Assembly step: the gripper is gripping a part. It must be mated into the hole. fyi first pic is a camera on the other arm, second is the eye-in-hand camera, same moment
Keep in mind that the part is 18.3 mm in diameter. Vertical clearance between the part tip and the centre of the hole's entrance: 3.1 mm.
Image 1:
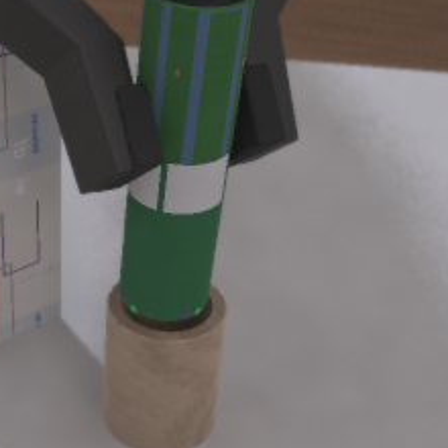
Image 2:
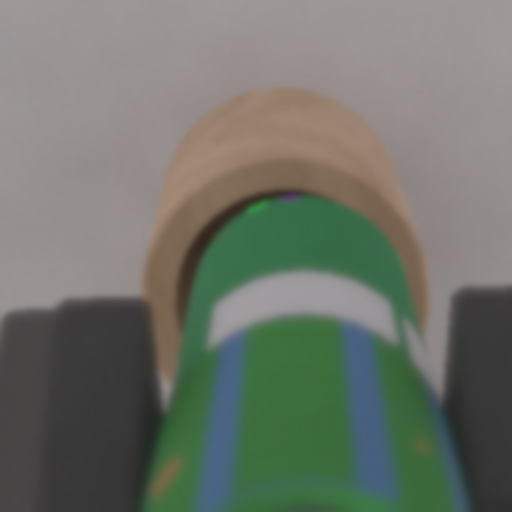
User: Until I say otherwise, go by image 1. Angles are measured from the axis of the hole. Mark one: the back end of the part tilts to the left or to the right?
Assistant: right
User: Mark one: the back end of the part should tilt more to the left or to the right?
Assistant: left
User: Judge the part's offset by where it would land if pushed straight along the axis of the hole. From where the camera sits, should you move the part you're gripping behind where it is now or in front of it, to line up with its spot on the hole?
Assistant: Behind
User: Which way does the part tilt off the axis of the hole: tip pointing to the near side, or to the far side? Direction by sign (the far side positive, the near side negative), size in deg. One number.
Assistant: 1.5
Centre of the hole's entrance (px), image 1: (166, 303)
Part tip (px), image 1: (163, 293)
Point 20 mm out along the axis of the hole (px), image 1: (173, 221)
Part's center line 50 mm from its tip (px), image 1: (190, 69)
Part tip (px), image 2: (301, 303)
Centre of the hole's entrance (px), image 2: (285, 298)
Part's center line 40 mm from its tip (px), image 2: (305, 482)
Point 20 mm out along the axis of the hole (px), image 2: (290, 381)
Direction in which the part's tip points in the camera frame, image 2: [-0.03, 0.02, 1.00]
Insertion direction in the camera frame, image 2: [-0.05, -0.02, 1.00]
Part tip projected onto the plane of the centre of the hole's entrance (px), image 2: (300, 292)
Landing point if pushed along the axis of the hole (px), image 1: (162, 305)
